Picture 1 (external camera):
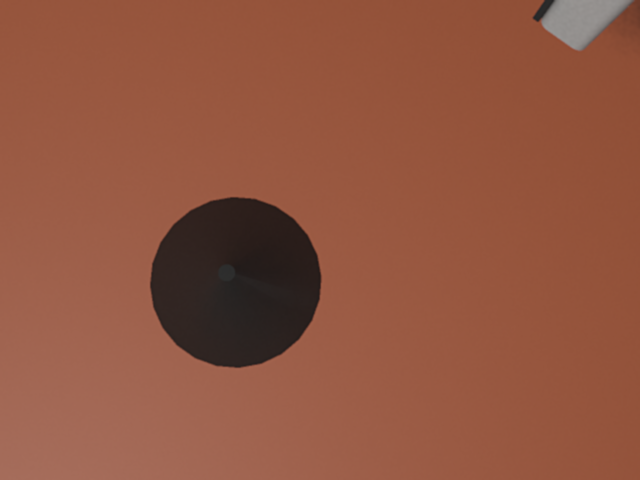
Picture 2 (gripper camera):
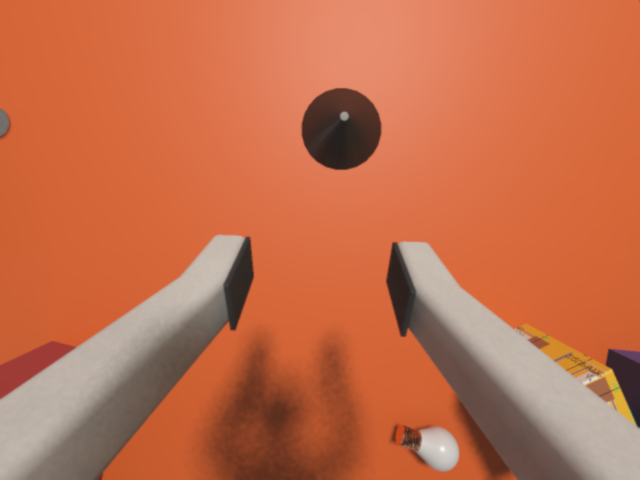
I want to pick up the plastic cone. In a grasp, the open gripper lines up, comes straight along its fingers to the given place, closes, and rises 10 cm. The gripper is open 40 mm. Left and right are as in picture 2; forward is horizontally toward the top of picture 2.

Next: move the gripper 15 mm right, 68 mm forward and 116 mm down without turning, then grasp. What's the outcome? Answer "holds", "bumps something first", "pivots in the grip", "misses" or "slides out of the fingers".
slides out of the fingers

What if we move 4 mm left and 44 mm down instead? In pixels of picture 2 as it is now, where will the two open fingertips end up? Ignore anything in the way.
(266, 243) and (358, 246)

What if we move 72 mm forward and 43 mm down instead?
(272, 69) and (369, 72)

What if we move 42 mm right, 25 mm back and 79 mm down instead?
(361, 282) and (433, 285)

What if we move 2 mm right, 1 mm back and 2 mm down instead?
(259, 259) and (393, 264)
